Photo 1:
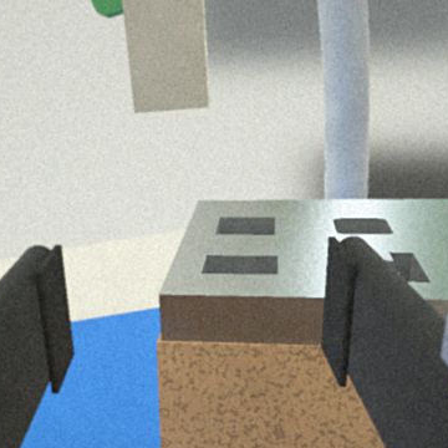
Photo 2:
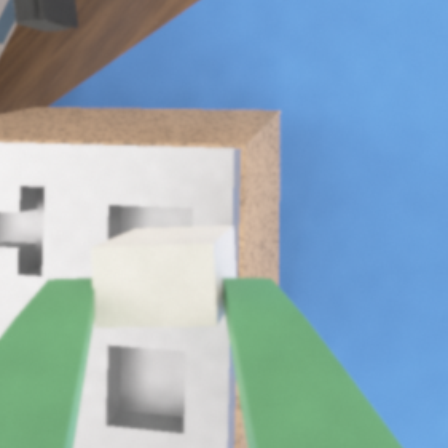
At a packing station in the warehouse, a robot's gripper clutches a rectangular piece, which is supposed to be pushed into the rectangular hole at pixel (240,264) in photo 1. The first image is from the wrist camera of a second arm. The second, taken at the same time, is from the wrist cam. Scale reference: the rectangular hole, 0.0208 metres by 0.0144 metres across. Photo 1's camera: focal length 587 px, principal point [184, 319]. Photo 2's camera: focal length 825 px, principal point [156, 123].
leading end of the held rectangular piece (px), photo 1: [173, 107]
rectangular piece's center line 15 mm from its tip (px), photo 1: [167, 42]
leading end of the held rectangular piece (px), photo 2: [185, 259]
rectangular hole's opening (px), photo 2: [149, 236]
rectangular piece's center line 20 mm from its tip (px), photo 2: [166, 275]
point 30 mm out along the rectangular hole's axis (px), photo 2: [114, 250]
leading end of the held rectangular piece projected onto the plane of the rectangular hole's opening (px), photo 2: [220, 237]
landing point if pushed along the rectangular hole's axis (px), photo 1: [180, 264]
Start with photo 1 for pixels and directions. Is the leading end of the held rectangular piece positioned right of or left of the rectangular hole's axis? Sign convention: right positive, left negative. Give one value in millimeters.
-17.0
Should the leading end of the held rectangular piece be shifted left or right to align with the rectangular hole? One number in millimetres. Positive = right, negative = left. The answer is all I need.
17.0
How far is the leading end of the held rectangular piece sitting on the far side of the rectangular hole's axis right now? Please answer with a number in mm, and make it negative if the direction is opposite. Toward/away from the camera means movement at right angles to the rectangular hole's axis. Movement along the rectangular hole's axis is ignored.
1.2
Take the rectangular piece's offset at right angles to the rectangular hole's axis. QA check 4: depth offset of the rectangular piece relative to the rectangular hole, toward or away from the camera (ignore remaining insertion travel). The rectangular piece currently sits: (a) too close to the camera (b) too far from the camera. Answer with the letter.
b
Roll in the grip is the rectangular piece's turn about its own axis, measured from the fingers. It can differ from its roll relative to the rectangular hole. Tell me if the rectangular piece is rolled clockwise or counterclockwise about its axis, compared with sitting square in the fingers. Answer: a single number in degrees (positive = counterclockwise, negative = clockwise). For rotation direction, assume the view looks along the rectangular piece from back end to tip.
3
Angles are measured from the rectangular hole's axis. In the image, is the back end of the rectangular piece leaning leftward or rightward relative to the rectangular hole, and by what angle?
Leftward, 2°
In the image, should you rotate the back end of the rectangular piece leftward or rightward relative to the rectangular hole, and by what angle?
Rightward, 2°
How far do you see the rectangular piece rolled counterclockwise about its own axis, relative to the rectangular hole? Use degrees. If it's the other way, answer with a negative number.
4
